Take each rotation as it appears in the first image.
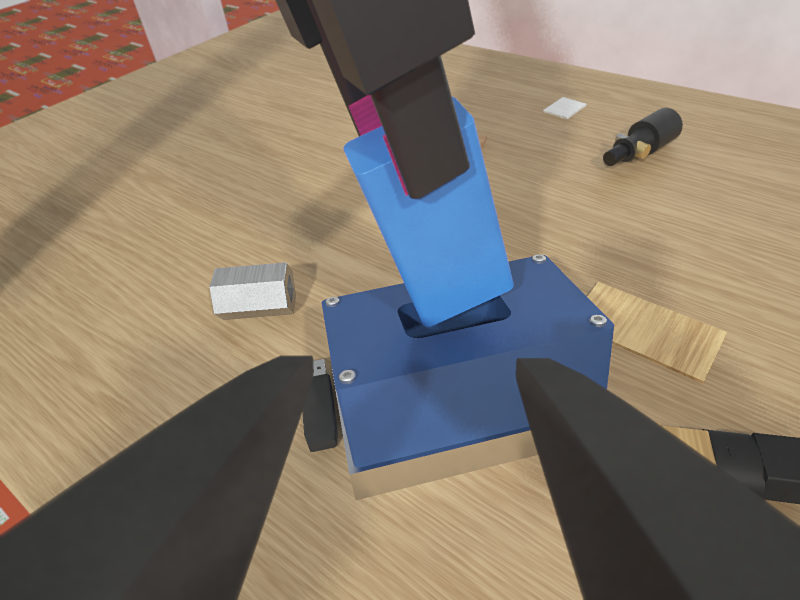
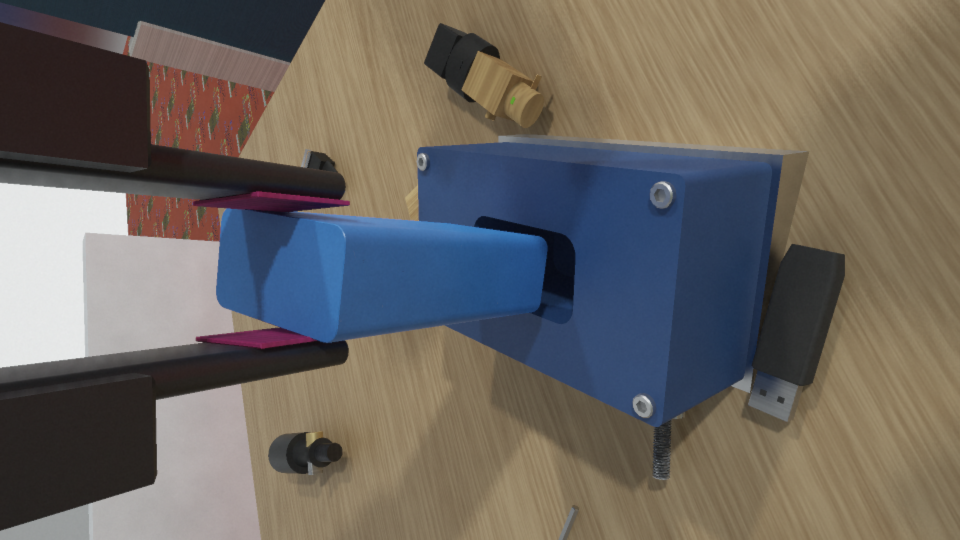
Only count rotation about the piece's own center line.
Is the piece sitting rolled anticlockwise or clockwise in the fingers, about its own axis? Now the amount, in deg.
clockwise, 10°
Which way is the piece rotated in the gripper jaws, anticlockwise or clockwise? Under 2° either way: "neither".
clockwise
